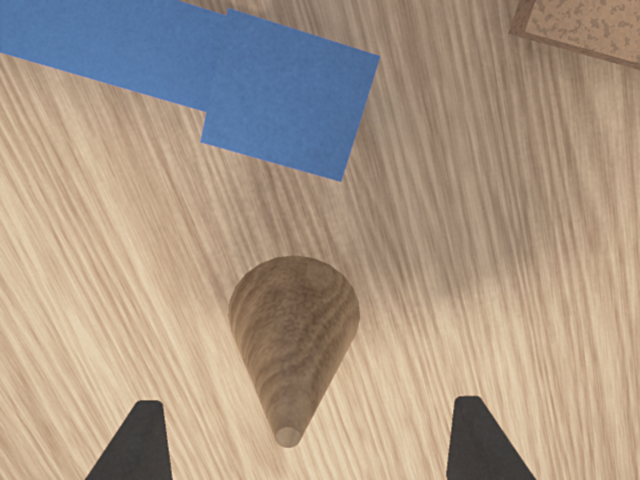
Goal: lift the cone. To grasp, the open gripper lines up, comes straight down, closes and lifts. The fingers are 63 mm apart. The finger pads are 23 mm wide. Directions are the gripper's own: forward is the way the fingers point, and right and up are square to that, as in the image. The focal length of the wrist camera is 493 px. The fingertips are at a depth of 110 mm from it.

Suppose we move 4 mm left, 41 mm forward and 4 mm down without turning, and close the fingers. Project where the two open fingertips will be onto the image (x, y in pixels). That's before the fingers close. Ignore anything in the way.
(193, 355) and (400, 353)

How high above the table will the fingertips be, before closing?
28 mm

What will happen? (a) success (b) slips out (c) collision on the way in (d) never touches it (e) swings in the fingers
a

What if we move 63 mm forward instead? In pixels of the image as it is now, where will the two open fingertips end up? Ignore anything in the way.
(217, 309) and (400, 307)

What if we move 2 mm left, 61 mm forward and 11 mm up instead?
(206, 284) and (396, 282)
